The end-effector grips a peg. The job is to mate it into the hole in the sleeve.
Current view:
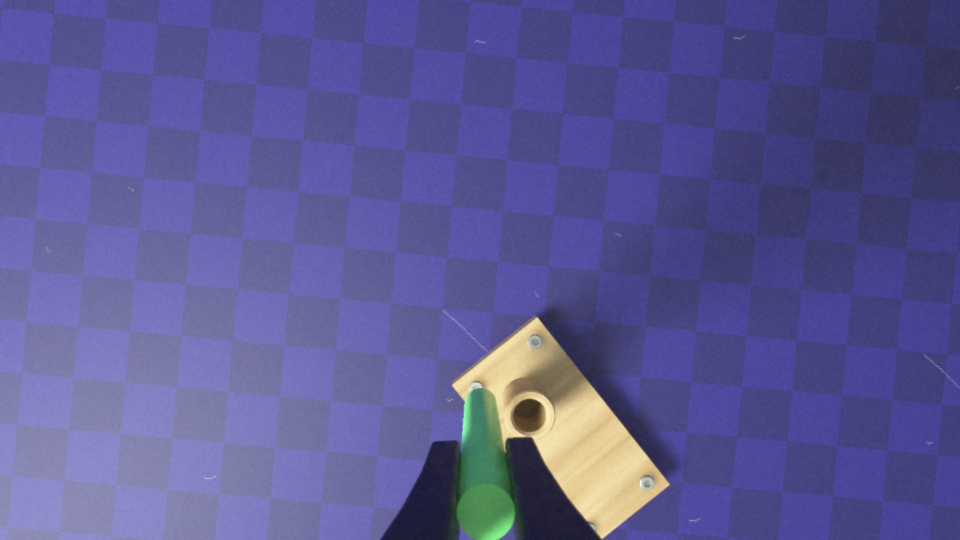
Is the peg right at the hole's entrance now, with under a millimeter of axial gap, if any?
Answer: No

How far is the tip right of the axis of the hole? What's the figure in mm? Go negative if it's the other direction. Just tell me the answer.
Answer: -14.2

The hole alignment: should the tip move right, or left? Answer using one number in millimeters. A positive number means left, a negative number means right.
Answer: -14.2

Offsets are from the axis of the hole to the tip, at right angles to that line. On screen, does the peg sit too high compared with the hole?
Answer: Yes

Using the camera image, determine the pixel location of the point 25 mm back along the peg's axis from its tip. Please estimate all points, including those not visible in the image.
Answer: (482, 430)

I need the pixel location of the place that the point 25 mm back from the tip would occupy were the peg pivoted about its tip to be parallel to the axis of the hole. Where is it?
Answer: (482, 430)

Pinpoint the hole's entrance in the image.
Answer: (530, 416)

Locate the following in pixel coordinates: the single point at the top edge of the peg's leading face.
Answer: (480, 388)

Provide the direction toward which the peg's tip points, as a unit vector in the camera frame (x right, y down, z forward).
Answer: [-0.01, 0.00, 1.00]

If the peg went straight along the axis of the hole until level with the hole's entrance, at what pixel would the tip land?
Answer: (480, 401)

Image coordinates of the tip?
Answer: (480, 404)

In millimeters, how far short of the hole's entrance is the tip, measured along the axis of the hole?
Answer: 3.3 mm

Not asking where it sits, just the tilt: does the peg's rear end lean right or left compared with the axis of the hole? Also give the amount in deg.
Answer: 0°

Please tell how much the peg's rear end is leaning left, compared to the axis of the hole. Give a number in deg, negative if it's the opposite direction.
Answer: 0

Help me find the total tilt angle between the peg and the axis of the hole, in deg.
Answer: 0°
